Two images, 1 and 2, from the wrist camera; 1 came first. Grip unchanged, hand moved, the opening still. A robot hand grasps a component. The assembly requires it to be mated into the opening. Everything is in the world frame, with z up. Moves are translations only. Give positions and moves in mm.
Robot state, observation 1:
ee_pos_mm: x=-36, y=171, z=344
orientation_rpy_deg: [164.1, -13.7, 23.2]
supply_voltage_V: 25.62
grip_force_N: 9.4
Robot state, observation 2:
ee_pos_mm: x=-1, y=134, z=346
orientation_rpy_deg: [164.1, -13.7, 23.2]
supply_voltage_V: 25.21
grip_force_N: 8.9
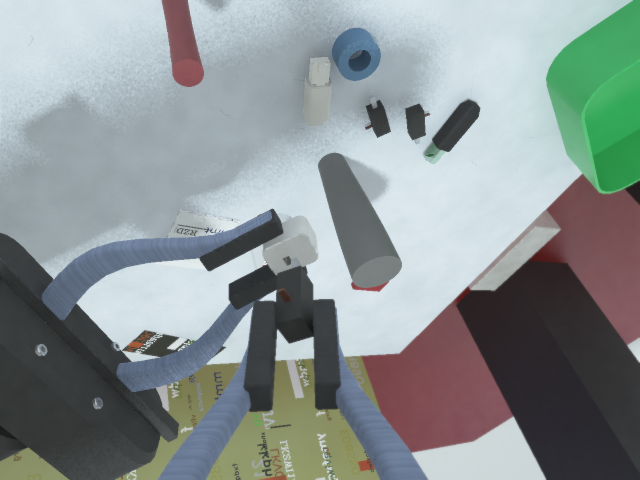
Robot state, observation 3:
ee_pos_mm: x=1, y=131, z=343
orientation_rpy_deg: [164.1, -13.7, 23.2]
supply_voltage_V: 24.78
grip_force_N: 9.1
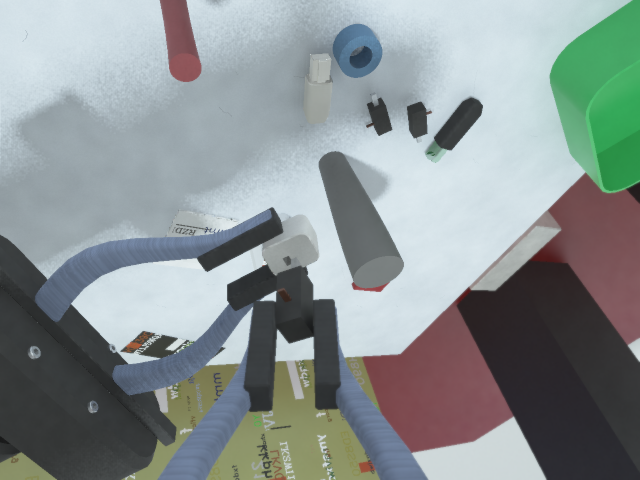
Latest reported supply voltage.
24.78 V
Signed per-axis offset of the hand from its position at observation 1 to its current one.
x=37, y=-40, z=-1
